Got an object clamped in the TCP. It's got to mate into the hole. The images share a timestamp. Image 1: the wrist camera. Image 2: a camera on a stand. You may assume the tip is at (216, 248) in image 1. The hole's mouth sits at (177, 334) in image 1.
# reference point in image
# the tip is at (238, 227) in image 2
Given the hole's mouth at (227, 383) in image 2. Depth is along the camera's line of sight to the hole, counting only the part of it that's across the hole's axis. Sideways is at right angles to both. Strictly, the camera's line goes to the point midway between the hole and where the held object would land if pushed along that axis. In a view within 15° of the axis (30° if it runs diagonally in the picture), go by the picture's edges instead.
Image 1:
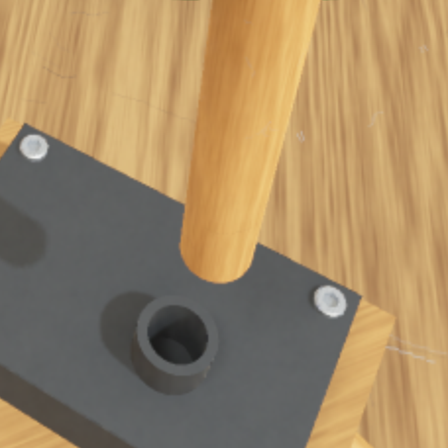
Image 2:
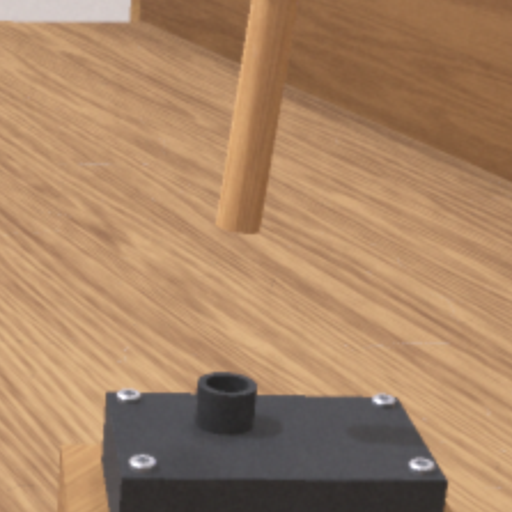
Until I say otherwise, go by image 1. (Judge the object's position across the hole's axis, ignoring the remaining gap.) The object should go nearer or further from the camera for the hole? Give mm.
Further, 1.9 mm.
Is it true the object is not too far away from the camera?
Yes
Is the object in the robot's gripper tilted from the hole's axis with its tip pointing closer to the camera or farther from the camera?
Farther
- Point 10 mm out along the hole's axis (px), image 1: (185, 313)
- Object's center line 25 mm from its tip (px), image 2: (254, 129)
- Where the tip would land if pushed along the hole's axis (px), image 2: (223, 380)
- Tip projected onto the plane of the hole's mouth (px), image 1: (177, 345)
